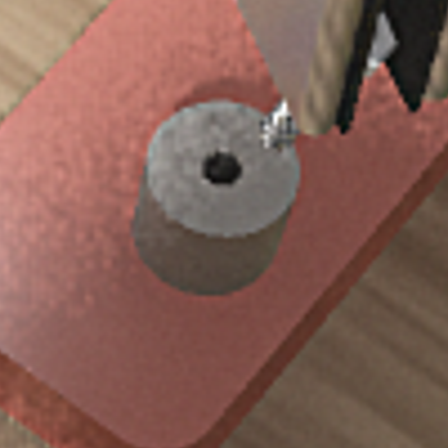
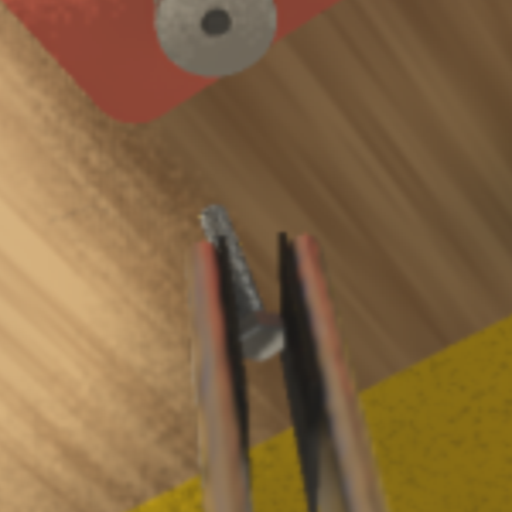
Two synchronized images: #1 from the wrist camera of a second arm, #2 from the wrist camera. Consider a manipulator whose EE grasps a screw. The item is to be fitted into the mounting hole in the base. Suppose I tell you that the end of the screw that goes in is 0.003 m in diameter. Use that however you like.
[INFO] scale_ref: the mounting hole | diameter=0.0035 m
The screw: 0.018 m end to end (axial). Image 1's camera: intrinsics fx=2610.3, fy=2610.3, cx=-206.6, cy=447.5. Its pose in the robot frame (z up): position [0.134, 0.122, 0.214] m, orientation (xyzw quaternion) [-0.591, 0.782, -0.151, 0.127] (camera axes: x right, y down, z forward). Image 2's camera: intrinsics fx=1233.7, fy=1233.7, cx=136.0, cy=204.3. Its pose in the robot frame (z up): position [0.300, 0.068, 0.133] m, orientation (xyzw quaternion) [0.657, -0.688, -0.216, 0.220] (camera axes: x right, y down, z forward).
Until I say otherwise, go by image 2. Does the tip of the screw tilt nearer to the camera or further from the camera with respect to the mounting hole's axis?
Nearer
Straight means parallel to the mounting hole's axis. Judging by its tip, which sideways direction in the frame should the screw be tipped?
Right
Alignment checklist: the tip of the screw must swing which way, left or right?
right
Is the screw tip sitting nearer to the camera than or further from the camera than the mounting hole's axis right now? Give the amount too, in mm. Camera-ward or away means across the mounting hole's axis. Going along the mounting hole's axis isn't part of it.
Further, 9.2 mm
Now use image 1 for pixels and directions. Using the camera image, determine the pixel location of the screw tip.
(276, 133)
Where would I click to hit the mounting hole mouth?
(222, 168)
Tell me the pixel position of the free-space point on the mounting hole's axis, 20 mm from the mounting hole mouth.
(254, 50)
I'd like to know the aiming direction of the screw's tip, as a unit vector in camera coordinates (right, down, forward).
[-0.20, 0.30, 0.93]
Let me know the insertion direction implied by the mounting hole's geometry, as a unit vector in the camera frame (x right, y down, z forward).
[0.02, 0.39, 0.92]
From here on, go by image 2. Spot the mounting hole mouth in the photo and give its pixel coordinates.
(216, 24)
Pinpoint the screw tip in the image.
(213, 214)
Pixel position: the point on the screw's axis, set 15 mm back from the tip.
(253, 322)
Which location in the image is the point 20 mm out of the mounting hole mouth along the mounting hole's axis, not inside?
(230, 117)
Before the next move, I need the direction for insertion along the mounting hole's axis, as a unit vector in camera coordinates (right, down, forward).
[-0.02, -0.59, 0.81]
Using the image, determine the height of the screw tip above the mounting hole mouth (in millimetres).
23.4 mm
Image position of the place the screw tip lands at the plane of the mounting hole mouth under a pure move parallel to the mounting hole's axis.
(199, 96)
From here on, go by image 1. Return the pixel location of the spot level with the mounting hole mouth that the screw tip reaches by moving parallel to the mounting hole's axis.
(236, 265)
